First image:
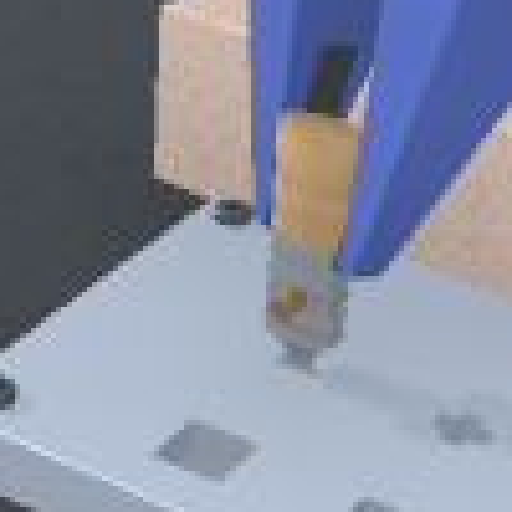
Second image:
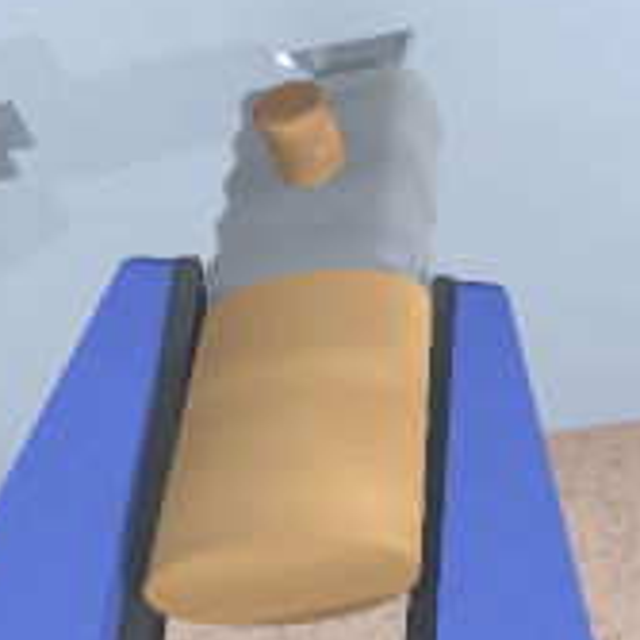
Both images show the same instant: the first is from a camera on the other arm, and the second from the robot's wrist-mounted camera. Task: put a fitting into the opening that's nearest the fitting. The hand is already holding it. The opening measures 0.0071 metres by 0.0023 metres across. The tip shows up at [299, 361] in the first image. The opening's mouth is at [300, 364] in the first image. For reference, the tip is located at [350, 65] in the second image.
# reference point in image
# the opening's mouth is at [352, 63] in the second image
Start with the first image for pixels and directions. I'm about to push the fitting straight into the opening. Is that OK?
Yes. It's lined up and straight, so slide it straight in.
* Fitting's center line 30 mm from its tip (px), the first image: [321, 151]
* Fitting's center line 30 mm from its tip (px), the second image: [289, 518]
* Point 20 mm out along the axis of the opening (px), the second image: [316, 336]
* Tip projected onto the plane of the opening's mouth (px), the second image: [351, 58]
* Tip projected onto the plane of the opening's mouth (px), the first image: [299, 365]

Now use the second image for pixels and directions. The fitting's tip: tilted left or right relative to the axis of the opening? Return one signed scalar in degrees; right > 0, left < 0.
0.0
